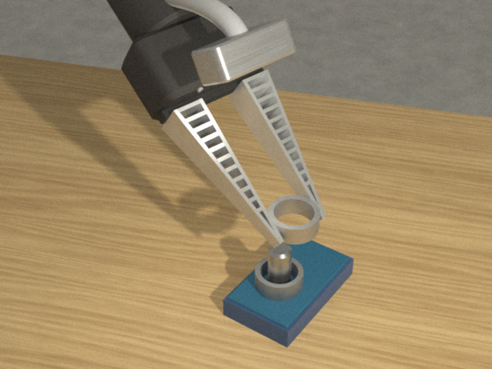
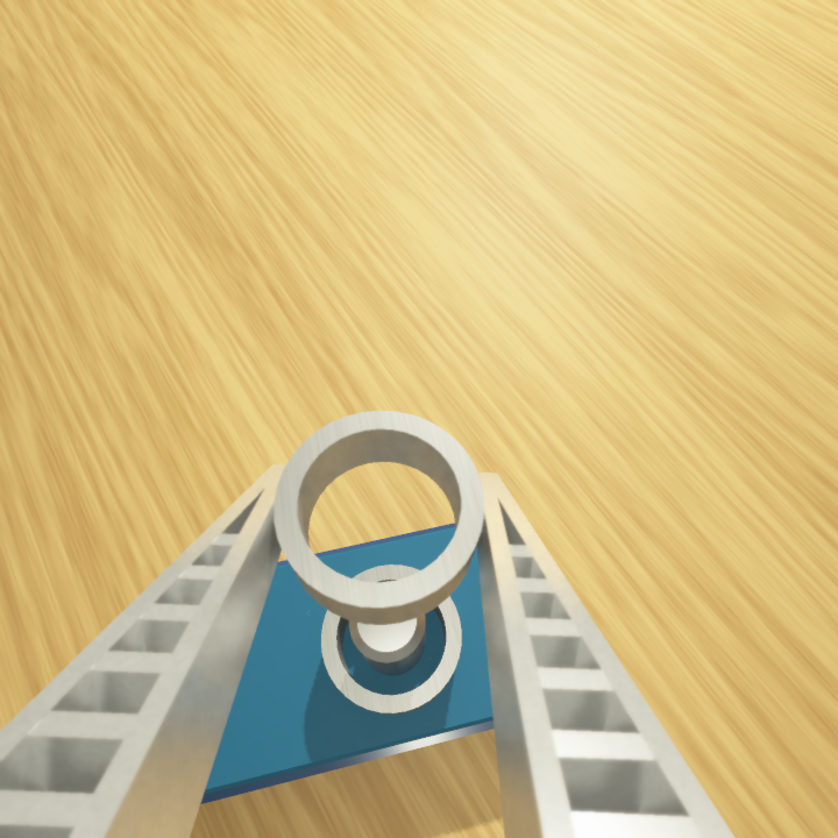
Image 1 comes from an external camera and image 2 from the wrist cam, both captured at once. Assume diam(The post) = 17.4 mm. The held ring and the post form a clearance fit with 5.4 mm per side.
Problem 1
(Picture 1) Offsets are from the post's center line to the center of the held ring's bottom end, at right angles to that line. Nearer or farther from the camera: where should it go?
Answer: farther
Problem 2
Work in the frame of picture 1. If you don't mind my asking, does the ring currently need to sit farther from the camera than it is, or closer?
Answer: farther
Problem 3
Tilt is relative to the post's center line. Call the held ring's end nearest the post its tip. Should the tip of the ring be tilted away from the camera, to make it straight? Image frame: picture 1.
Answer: No
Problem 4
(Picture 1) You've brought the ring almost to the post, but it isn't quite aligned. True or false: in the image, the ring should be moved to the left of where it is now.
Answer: True
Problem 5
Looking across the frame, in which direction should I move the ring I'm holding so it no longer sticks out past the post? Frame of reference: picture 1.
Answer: To the left.
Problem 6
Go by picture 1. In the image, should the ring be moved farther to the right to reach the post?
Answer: No
